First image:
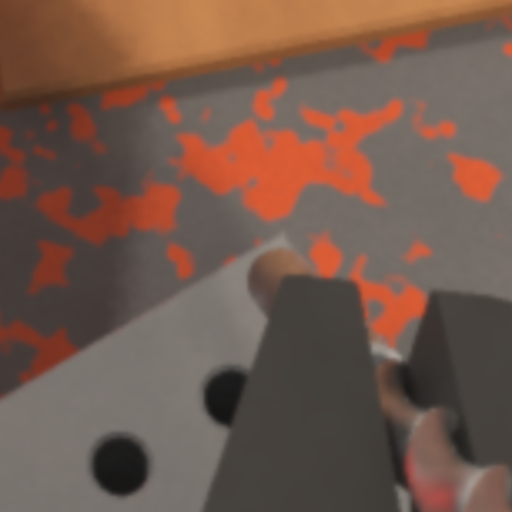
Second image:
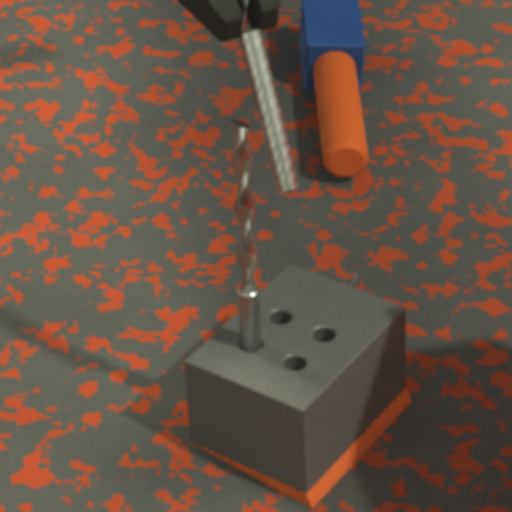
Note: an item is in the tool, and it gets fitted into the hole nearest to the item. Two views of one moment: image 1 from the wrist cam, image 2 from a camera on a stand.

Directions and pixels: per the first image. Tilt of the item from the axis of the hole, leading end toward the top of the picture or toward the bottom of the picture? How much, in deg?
Up, 23°
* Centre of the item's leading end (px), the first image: [279, 280]
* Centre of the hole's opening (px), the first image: [232, 398]
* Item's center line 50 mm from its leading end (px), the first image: [476, 507]
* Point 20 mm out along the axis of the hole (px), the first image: [254, 342]
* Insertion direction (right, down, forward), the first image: [0.07, 0.42, 0.90]
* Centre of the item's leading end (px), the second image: [288, 190]
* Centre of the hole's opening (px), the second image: [294, 361]
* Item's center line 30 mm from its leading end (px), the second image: [246, 20]
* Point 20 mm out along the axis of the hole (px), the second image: [291, 273]
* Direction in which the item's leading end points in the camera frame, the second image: [0.25, 0.94, 0.22]
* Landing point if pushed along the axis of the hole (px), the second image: [294, 361]
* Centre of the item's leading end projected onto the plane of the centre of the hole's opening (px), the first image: [233, 398]
